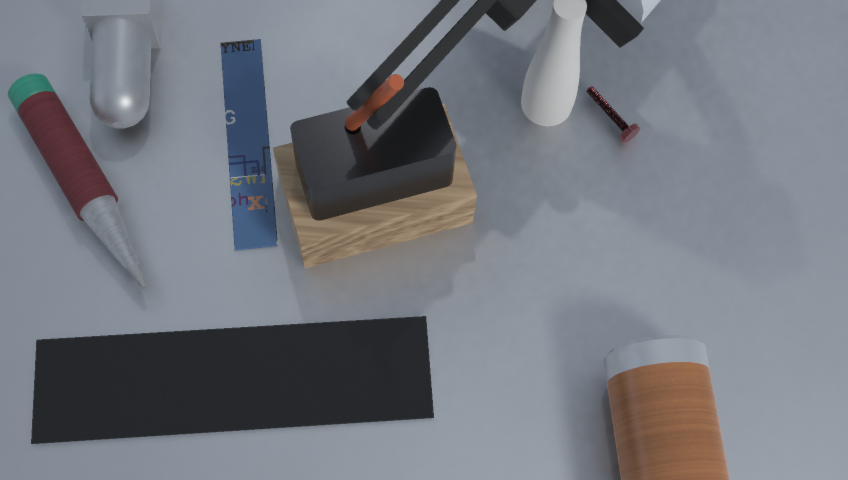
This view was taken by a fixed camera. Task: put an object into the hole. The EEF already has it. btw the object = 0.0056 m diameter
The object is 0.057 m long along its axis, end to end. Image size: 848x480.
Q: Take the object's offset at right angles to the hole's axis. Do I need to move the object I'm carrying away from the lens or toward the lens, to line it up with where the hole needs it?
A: I need to move it toward the lens.
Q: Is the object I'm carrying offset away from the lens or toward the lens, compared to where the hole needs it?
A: It's offset away from the lens.
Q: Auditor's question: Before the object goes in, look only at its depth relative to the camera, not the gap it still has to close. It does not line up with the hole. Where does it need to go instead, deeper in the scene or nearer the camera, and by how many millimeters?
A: Nearer the camera, 0.9 mm
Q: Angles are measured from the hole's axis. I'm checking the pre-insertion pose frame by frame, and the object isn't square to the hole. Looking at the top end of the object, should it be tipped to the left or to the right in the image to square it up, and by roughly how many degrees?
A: To the left, about 16°
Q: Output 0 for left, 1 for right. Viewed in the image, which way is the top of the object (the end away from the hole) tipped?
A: 1
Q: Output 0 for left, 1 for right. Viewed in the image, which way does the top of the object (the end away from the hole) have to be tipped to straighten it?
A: 0
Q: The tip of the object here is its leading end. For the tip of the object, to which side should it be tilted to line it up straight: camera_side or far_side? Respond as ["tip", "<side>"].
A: ["tip", "camera_side"]
